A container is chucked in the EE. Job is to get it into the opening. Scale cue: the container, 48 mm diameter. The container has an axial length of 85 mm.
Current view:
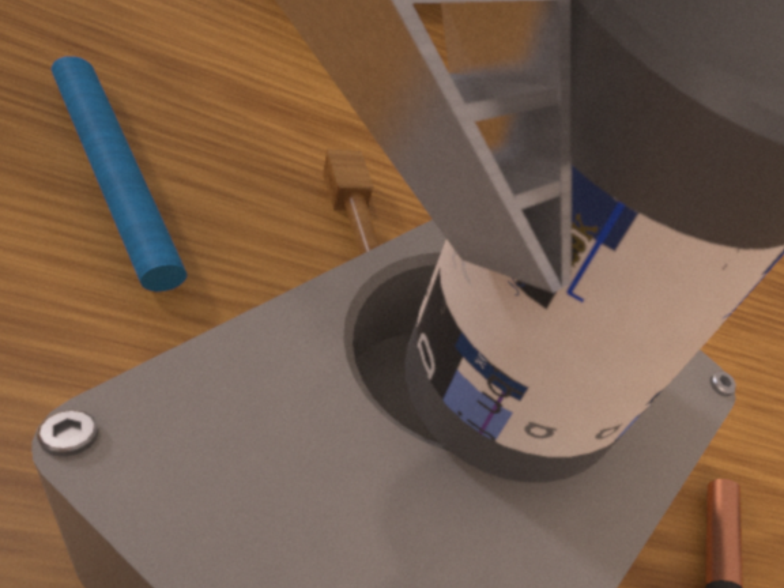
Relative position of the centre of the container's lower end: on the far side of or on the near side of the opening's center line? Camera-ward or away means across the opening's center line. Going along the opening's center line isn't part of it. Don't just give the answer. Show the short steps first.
Leading end at (518, 381), opening at (475, 343)
Gap along the axis ≈ 1.5 mm
Pushed straight in, it lands at (516, 385)
Its miss has a component of 18.1 px to the near side
Scale that way ≈ 3.63 px/mm
Offset = 18.1 / 3.63 = 5.0 mm
Final answer: Near side
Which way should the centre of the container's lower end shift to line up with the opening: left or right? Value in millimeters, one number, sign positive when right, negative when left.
-12.0
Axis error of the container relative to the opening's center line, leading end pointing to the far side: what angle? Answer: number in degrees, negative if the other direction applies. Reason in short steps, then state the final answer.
If it were straight, the container would be seen about 38° from end-on
It's seen about 39° from end-on
Its top leans 39 - 38 = 1° to the far side, so its leading end points to the near side
Final answer: -1
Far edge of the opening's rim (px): (516, 276)
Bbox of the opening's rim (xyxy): [354, 259, 580, 446]
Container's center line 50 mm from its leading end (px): (619, 215)
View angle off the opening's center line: 40°
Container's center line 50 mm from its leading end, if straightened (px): (619, 215)
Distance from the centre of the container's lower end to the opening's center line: 13.0 mm
